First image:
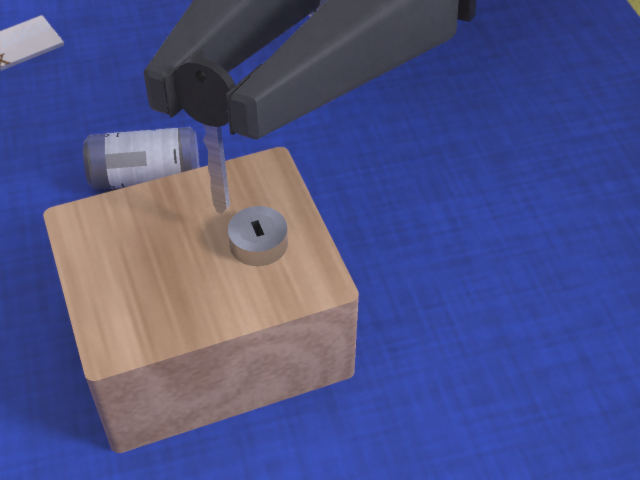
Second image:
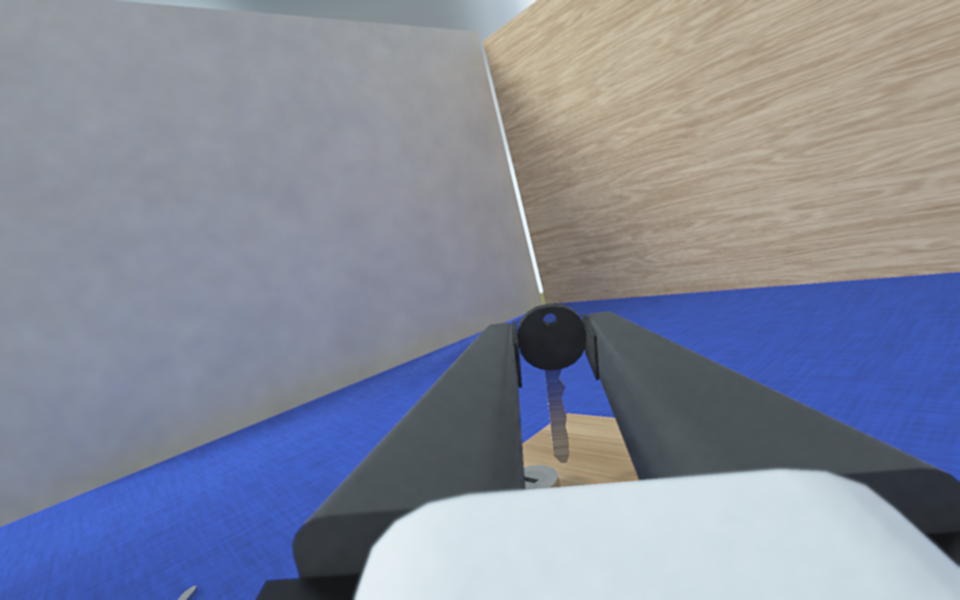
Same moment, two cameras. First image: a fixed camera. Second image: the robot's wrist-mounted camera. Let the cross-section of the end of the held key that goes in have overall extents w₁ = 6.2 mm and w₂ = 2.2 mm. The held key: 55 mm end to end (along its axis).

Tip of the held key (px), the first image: (221, 211)
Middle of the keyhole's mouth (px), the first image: (257, 228)
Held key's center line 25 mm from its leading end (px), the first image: (213, 147)
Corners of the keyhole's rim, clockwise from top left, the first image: (250, 222), (258, 220), (264, 234), (256, 237)
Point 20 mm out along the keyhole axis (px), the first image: (254, 186)
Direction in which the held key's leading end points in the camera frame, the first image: [0.04, 0.77, 0.64]
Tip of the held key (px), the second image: (563, 460)
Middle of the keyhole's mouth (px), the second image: (529, 479)
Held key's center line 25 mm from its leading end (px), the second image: (557, 393)
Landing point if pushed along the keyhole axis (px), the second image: (565, 469)
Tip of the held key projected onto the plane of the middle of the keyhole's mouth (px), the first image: (222, 217)
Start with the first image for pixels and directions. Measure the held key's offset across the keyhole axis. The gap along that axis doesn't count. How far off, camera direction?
5.9 mm too far from the camera.
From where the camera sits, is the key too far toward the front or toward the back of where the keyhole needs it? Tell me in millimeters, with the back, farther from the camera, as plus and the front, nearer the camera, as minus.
+5.9 mm
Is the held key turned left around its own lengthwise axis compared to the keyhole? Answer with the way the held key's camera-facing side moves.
No
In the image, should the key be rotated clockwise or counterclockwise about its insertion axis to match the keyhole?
clockwise
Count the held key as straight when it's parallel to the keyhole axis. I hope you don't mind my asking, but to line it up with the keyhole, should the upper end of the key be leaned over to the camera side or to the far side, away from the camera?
Camera side
